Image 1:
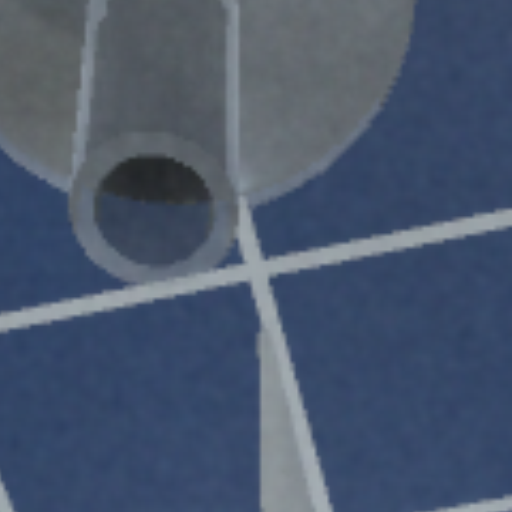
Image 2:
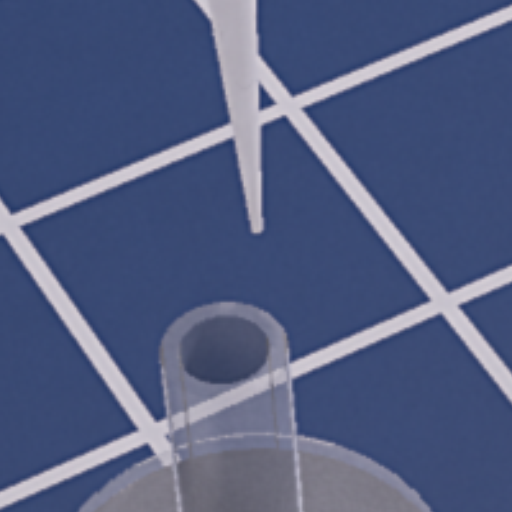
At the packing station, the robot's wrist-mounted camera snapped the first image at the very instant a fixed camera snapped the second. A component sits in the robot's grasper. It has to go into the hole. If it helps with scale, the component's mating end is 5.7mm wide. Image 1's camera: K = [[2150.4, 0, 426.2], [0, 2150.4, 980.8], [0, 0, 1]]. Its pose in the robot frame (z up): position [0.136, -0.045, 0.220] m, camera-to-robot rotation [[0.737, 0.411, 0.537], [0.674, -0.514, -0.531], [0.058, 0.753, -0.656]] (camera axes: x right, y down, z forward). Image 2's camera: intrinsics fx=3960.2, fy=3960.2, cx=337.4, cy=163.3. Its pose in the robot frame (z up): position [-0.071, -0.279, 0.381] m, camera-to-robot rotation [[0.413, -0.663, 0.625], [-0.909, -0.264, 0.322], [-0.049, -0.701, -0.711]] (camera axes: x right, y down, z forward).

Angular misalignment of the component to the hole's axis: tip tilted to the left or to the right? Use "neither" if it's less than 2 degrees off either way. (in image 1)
Left
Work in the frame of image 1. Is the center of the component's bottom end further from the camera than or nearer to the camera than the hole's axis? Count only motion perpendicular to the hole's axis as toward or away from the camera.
Further
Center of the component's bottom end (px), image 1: (265, 334)
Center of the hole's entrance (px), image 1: (154, 211)
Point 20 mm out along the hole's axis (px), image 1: (148, 339)
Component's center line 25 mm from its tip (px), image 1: (286, 506)
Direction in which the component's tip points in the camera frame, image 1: [-0.12, -0.75, 0.65]
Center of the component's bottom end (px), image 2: (257, 229)
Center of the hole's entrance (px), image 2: (224, 349)
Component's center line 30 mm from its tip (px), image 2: (235, 30)
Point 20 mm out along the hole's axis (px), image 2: (211, 229)
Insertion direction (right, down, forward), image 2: [0.05, 0.70, 0.71]
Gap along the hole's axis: 8 mm
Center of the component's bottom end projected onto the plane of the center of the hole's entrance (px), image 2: (261, 277)
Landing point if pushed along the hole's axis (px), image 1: (264, 284)
